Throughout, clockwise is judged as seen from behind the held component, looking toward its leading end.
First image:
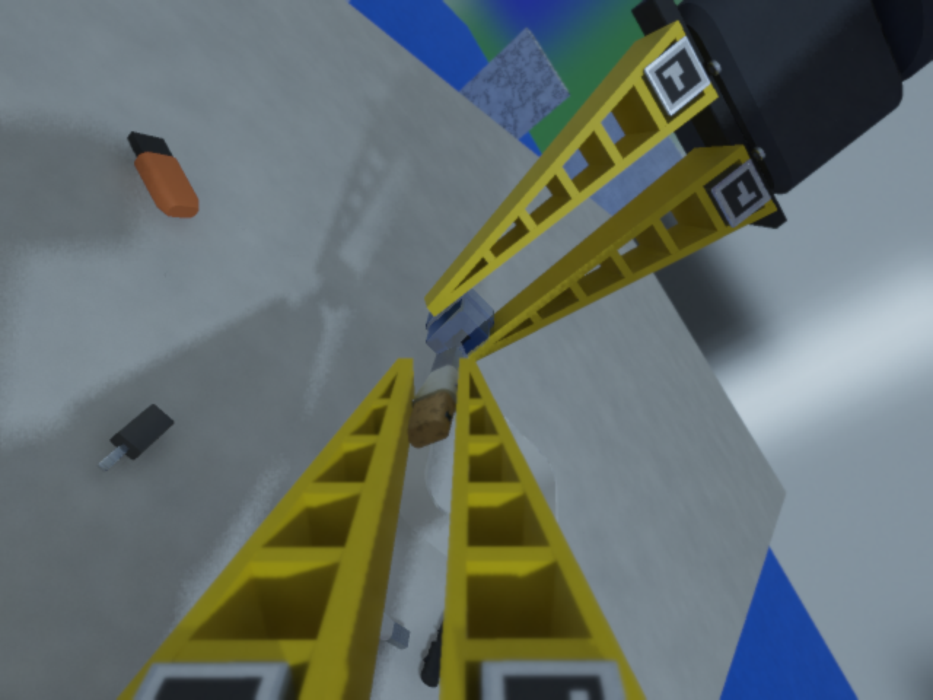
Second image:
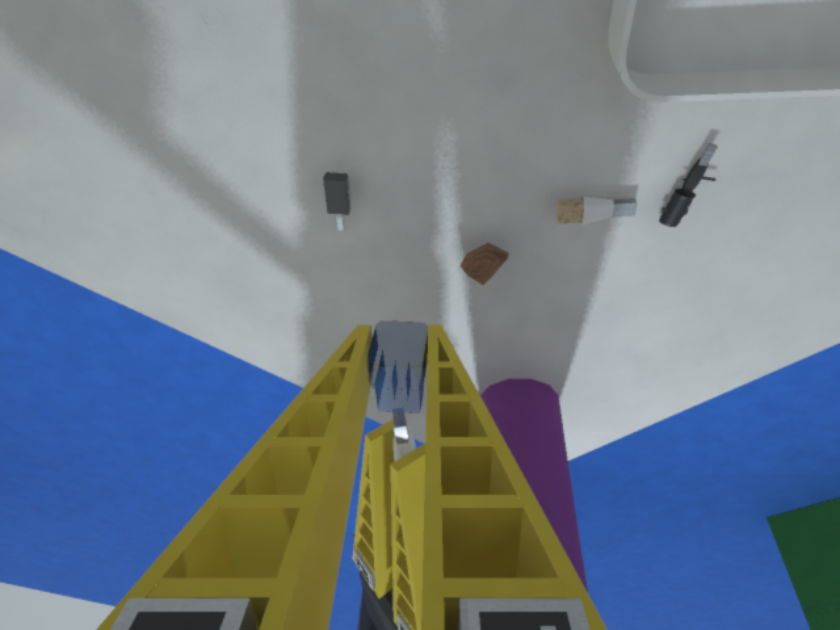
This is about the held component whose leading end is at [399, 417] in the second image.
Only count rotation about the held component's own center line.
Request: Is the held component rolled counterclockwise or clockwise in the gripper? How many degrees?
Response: 31° counterclockwise
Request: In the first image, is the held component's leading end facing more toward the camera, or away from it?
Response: away
